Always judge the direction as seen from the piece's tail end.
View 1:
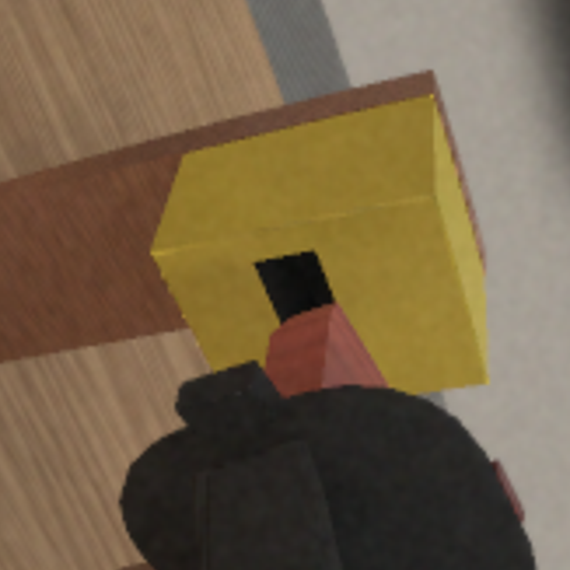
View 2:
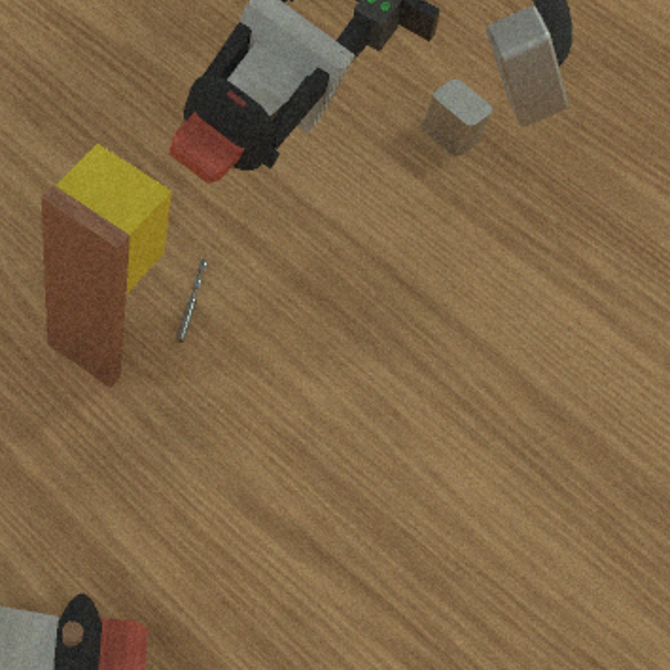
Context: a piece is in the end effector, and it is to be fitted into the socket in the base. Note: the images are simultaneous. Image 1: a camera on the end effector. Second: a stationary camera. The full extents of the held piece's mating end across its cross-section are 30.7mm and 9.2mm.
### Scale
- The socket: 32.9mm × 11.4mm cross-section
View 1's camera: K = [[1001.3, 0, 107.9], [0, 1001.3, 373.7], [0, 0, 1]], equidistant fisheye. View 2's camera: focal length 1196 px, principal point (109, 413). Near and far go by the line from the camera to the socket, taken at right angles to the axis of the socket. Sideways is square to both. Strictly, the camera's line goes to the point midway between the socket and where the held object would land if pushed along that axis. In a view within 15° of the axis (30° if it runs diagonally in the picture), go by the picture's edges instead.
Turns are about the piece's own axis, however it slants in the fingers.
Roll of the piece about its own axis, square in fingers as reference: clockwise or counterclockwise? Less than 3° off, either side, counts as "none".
Counterclockwise

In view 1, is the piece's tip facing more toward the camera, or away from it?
Away

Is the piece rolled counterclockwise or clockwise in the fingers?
Counterclockwise
